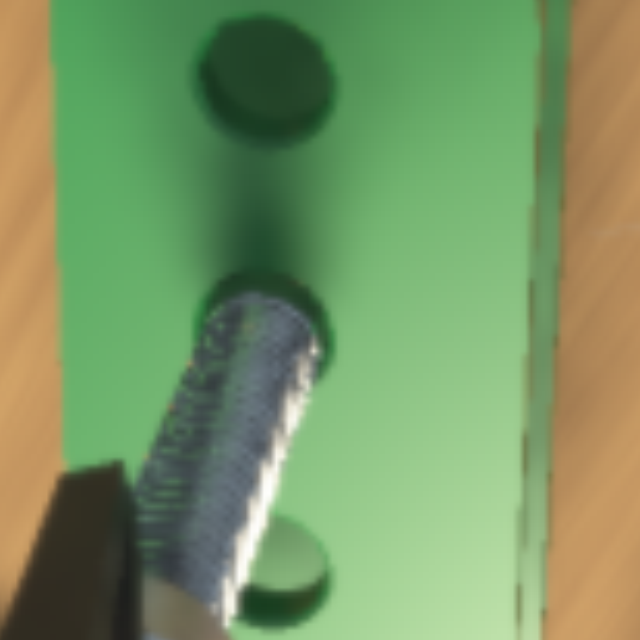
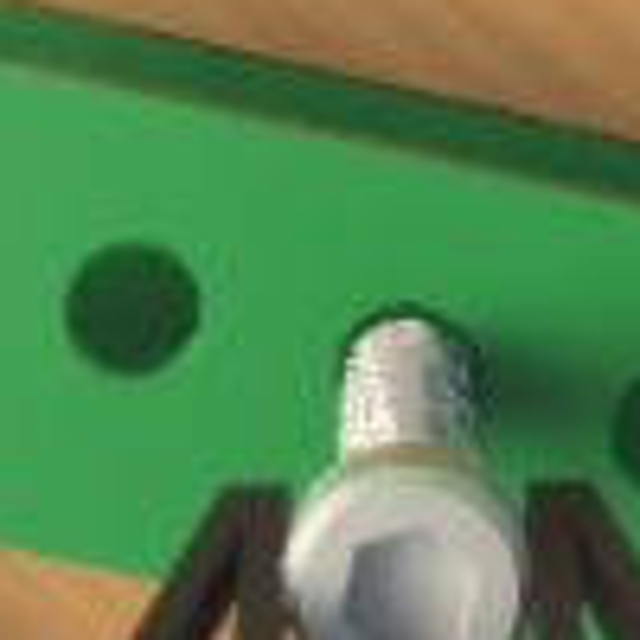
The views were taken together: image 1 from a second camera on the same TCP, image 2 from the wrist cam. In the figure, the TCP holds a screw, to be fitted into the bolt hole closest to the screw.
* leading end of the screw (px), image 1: (261, 345)
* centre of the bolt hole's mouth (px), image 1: (263, 335)
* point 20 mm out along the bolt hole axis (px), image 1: (212, 463)
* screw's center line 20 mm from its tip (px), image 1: (209, 475)
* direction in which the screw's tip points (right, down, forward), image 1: [0.24, -0.35, 0.91]
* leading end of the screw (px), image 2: (406, 378)
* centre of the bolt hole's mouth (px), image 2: (409, 373)
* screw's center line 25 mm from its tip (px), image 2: (407, 469)
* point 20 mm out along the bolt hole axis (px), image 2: (410, 444)
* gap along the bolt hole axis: 1.3 mm
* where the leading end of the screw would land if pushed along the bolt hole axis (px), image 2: (406, 374)
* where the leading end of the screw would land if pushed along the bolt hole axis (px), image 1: (264, 337)
